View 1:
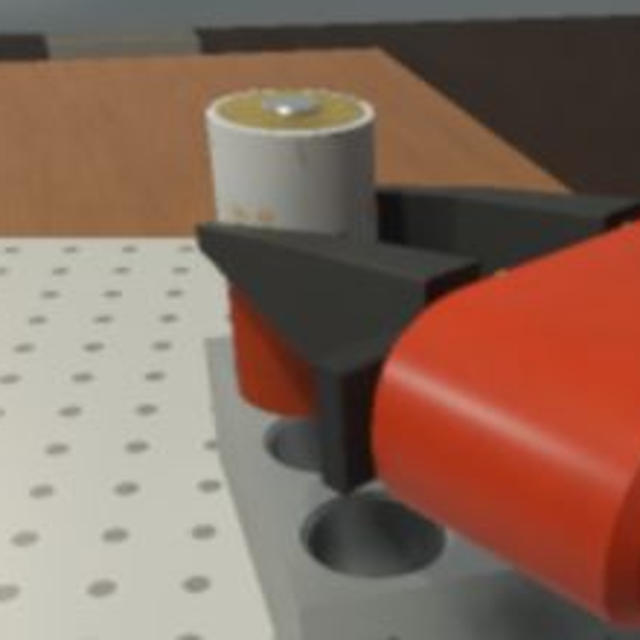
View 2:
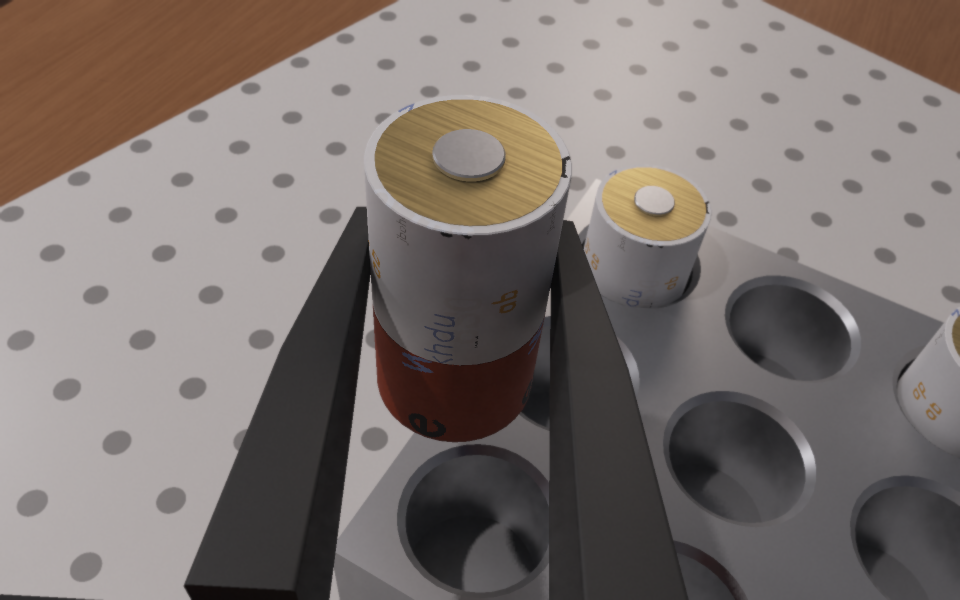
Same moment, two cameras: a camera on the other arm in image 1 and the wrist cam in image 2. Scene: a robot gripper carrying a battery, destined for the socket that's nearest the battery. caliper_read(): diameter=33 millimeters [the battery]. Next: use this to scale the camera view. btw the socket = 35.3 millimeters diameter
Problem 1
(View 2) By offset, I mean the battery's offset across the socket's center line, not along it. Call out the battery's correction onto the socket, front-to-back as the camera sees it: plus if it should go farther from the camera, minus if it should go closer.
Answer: -13.1 mm

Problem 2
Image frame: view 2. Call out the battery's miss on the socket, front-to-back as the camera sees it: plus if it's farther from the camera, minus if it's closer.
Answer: +13.1 mm

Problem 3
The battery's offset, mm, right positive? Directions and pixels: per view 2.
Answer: -8.6 mm

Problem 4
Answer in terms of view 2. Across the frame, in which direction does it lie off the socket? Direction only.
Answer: left

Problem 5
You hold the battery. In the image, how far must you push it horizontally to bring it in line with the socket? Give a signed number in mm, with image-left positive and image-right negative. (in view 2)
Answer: -8.6 mm
